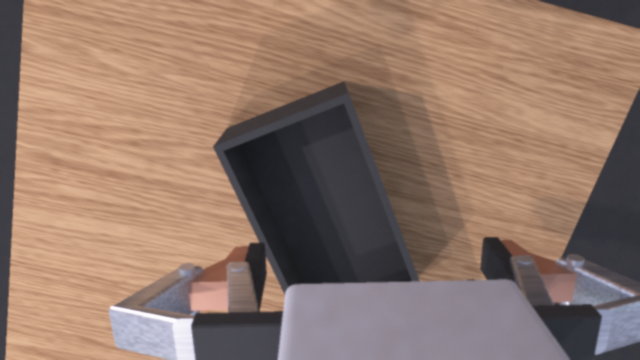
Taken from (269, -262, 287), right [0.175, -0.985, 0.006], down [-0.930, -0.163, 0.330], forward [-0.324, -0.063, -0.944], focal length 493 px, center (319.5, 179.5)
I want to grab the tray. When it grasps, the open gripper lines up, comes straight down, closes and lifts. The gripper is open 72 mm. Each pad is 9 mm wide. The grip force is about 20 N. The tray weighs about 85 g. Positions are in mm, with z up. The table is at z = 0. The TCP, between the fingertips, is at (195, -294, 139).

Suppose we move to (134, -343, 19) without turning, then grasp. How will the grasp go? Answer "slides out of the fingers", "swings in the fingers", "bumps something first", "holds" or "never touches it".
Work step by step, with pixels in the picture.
Open fingertips: (349, 263) and (467, 260)
Their height above the table: 19 mm
Way in: clear.
The fingers overlap it by 23 mm from their tips.
Width at the pads: 7 mm
Once gripped, the pads press on it head-on.
Weight: about 85 g
Center of mass: (328, 216), 57 mm horizontally from the middle of where it's gripped
The pads can hold that.
Answer: holds
